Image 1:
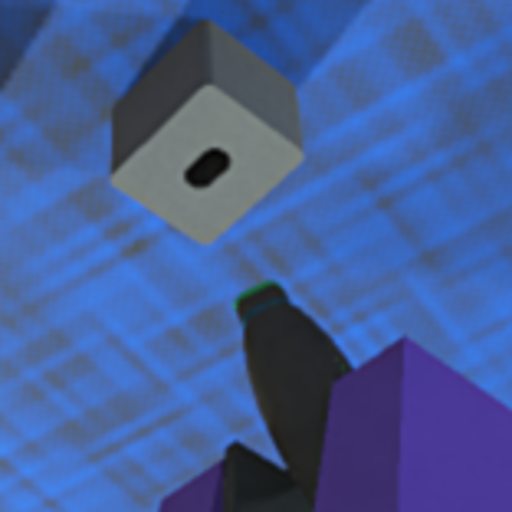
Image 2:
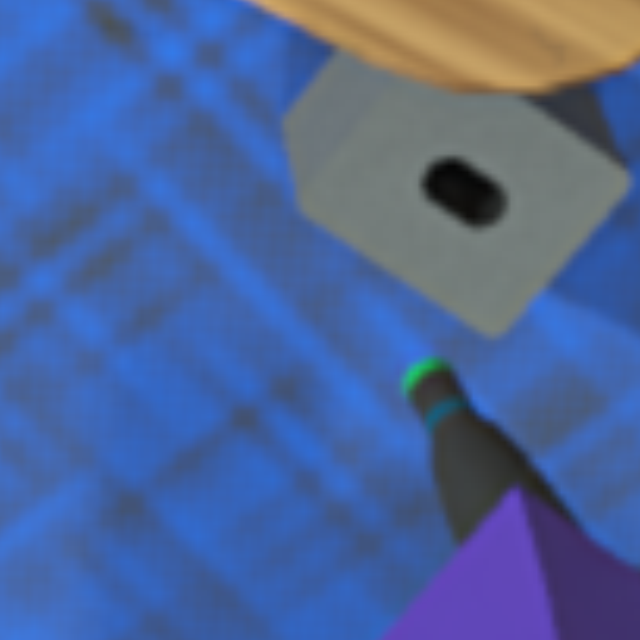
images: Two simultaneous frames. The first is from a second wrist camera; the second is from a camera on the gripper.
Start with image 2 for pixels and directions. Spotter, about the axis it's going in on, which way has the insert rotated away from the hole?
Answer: Clockwise

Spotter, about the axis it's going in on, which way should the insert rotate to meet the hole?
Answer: Counterclockwise

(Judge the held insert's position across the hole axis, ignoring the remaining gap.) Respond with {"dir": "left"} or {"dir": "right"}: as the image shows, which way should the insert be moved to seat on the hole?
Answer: {"dir": "right"}

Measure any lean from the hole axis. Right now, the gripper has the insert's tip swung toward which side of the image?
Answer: Left

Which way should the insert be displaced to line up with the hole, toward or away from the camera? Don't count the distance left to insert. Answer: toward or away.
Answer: toward

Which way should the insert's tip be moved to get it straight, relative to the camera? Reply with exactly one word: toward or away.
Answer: away

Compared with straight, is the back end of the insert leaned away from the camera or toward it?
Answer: Away from the camera

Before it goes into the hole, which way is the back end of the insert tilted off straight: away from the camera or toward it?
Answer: The back end is tilted 13° away from the camera.
